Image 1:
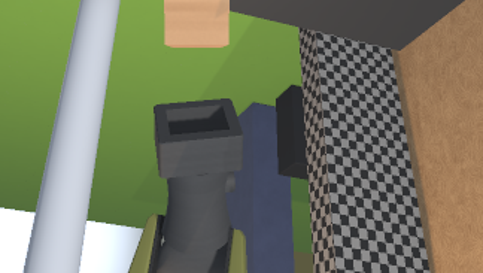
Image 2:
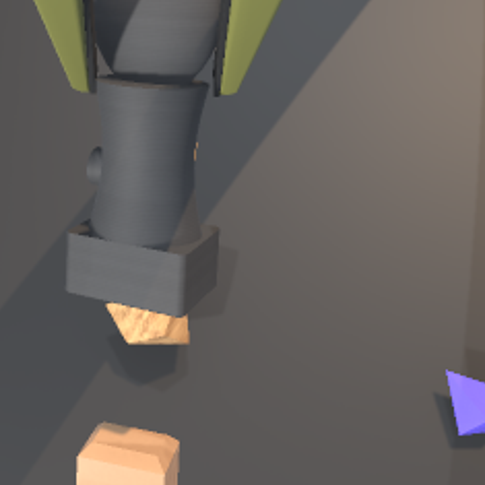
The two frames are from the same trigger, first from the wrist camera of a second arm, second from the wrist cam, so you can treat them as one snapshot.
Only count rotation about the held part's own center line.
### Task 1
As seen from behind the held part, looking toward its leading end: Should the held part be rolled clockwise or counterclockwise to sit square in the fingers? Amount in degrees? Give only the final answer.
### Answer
Counterclockwise, 24 degrees

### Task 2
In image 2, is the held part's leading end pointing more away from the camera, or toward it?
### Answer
Away
